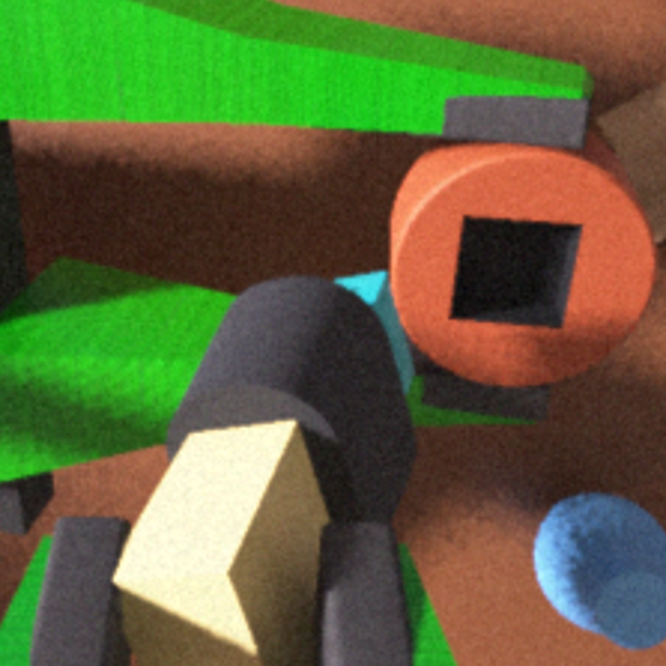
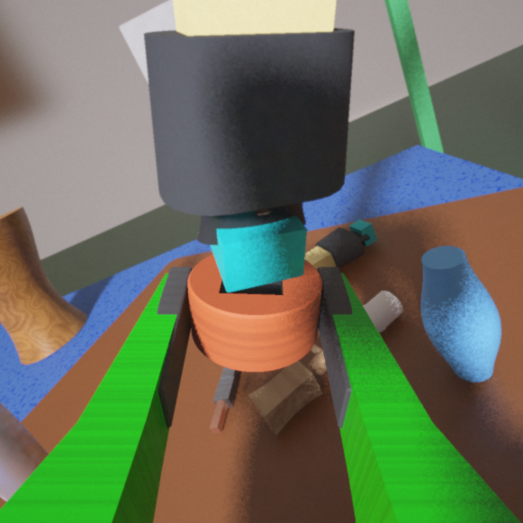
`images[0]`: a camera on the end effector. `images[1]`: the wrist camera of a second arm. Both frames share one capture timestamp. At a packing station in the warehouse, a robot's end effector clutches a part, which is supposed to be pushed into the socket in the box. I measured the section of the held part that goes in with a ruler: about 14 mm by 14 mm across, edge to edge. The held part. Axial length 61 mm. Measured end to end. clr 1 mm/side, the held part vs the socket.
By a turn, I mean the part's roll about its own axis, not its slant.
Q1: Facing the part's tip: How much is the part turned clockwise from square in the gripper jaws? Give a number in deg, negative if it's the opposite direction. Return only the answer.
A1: 20
